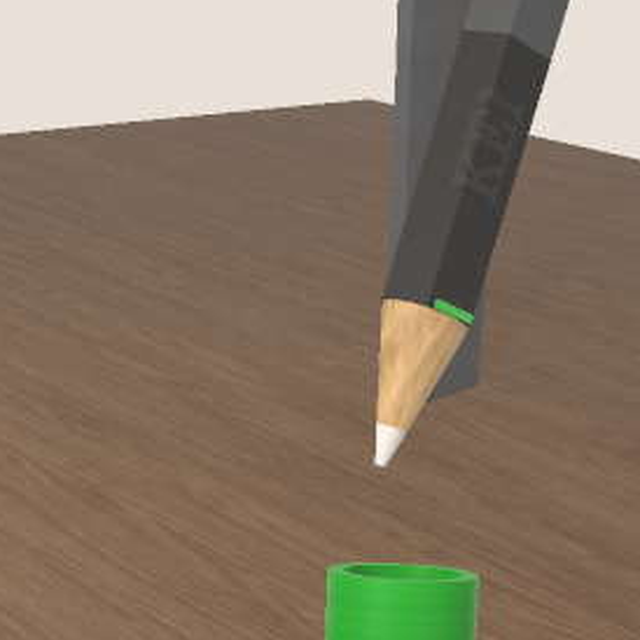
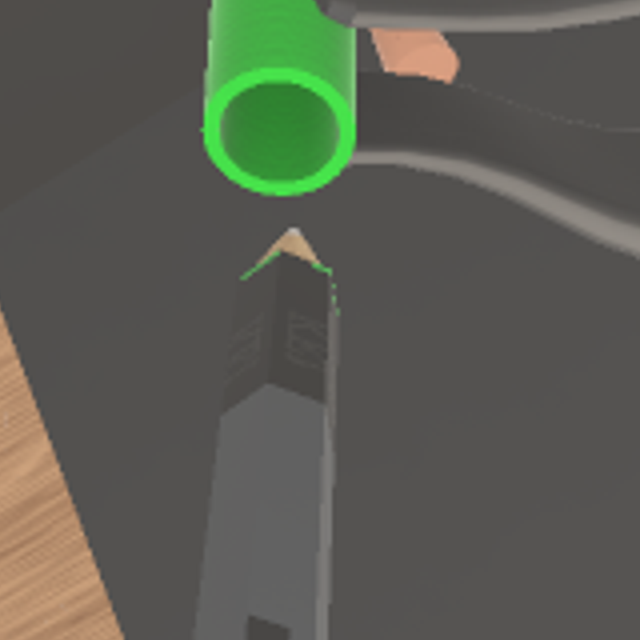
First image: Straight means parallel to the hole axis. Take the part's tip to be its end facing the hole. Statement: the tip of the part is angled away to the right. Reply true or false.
false

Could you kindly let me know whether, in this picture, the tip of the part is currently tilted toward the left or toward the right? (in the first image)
The tip is tilted toward the left.

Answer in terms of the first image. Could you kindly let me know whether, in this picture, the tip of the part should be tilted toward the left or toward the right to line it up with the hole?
The tip should be tilted toward the right.

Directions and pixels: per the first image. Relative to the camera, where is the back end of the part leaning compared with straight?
Away from the camera

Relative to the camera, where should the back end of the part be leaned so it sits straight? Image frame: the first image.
Toward the camera

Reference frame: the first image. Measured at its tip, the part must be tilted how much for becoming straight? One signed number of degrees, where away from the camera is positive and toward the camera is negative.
+6°

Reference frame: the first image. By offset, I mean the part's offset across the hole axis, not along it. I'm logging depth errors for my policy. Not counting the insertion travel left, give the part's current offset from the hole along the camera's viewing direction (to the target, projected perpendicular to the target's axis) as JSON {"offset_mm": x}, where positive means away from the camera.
{"offset_mm": -2.9}

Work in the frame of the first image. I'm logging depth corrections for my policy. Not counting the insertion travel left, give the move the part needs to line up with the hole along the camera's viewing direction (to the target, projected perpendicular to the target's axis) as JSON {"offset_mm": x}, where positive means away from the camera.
{"offset_mm": 2.9}

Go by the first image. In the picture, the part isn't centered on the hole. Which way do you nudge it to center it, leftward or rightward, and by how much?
Rightward, 3.0 mm

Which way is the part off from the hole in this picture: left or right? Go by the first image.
left
